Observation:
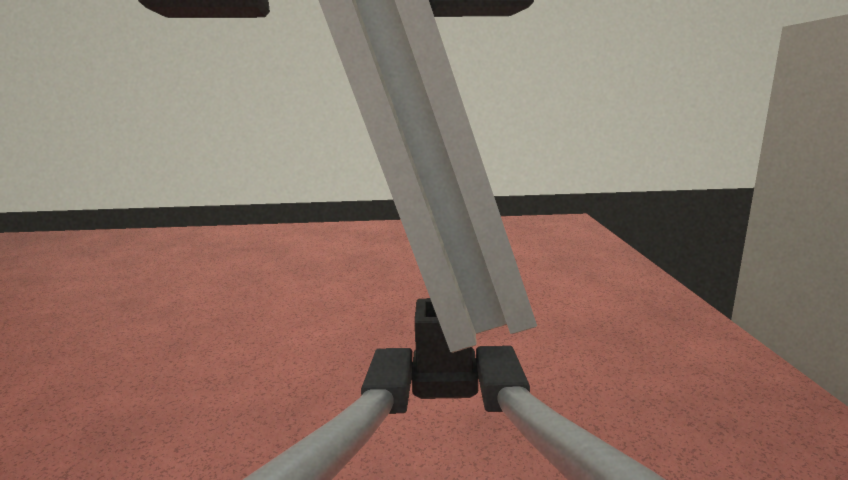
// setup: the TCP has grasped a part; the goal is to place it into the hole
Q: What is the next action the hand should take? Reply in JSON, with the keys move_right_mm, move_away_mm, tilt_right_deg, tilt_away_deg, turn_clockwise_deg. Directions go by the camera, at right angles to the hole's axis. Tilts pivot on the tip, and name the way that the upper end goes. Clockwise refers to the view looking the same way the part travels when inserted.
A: {"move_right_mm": -8.0, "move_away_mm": 69.2, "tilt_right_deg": 18, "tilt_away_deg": -5, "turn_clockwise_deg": -2}

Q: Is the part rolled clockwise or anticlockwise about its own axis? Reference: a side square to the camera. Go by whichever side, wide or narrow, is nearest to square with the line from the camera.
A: Clockwise
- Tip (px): (491, 323)
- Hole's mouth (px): (443, 308)
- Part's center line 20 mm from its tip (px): (435, 164)
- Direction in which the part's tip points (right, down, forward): [0.34, 0.92, 0.18]
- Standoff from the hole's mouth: 30.5 mm
